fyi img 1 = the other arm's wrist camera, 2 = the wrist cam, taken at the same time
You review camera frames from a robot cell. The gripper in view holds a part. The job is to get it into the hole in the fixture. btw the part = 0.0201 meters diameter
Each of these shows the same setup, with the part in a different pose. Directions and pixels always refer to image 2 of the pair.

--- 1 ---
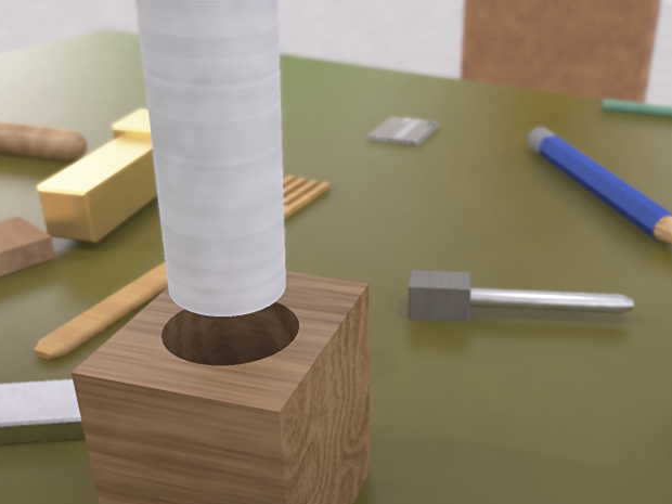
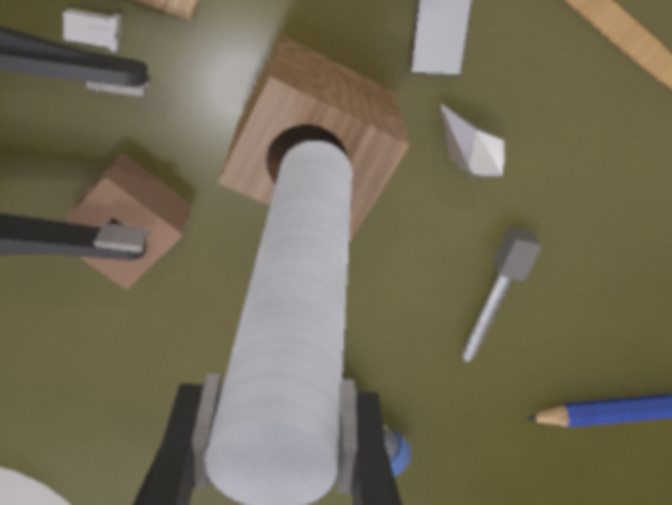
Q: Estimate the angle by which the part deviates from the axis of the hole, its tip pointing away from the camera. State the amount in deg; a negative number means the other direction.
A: -2

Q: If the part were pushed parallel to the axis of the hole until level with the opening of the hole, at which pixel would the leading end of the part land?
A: [316, 163]

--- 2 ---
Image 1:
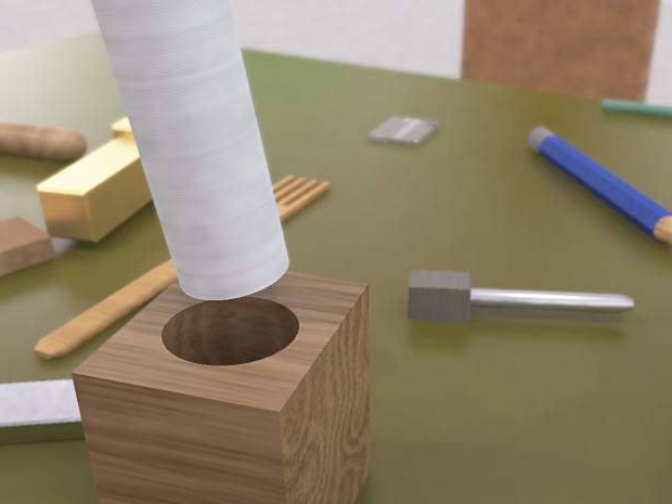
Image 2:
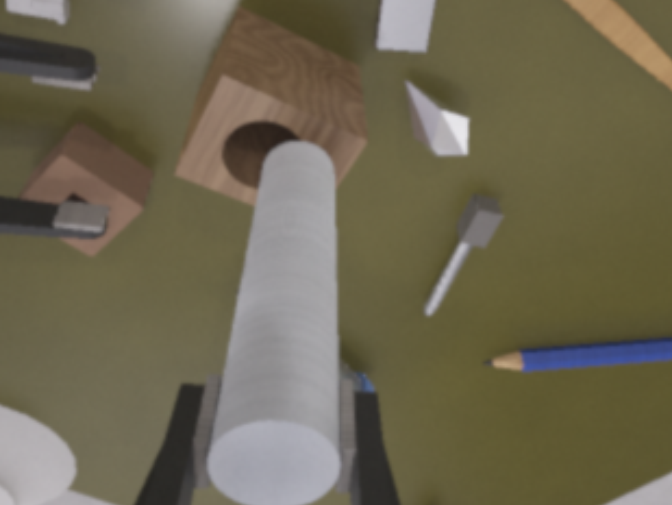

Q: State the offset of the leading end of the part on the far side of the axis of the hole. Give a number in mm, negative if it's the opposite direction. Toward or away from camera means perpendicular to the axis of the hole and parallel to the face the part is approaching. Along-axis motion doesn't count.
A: 0.6

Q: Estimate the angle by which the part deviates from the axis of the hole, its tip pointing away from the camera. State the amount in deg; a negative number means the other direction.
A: 8

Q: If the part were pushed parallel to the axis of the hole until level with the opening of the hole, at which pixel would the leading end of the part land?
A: [298, 160]

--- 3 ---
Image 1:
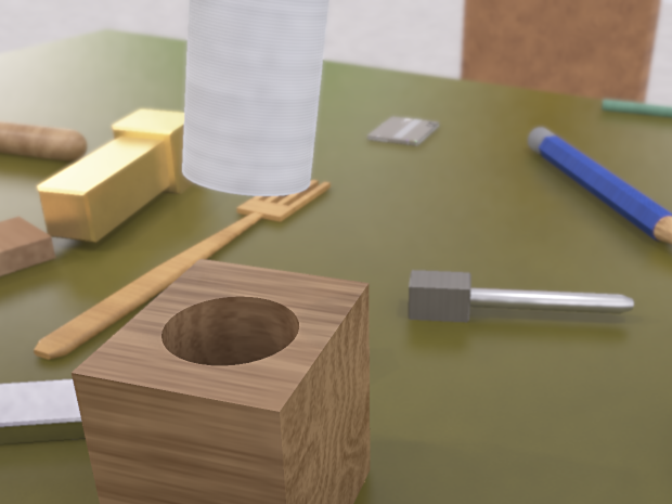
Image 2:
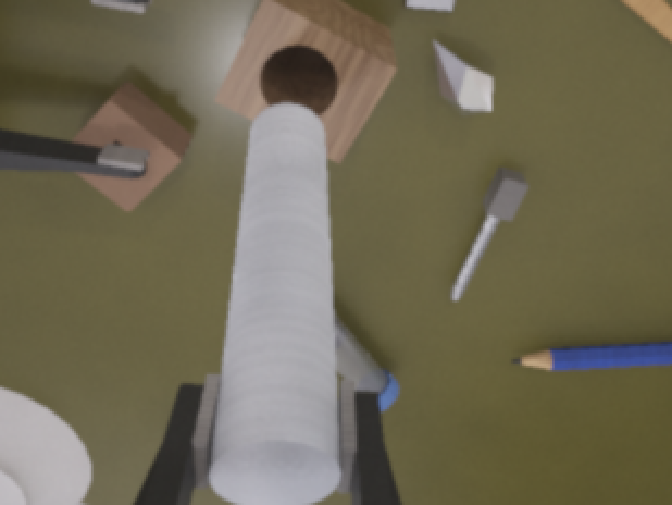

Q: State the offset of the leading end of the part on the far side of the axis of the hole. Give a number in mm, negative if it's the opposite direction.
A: 5.0

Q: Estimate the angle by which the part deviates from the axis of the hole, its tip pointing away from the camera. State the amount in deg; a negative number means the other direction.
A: -8

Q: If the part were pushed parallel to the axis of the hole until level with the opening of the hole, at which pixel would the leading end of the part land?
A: [295, 98]

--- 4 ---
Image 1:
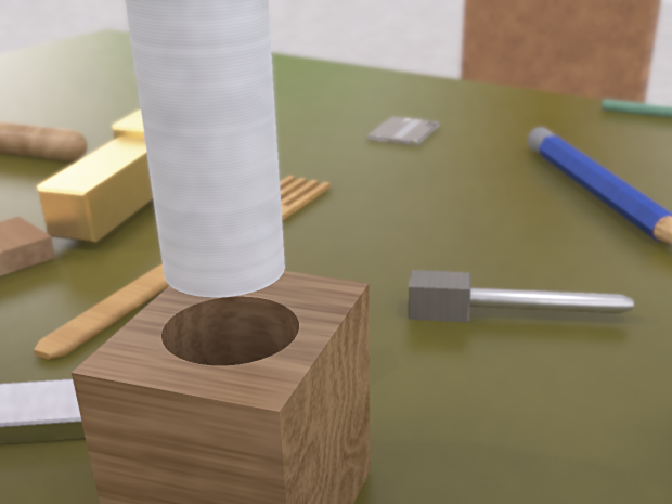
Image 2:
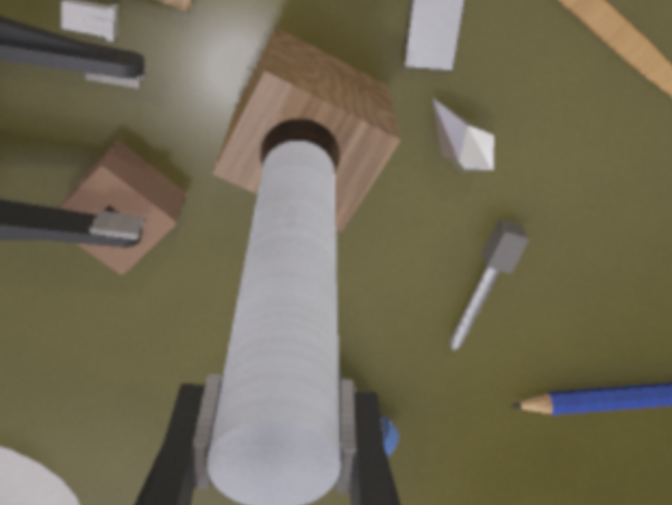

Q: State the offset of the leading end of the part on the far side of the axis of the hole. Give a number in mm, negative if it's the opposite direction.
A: 0.0

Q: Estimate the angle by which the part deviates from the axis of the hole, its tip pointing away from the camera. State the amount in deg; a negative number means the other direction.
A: 0

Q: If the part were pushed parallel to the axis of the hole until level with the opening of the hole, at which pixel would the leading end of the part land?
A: [300, 155]
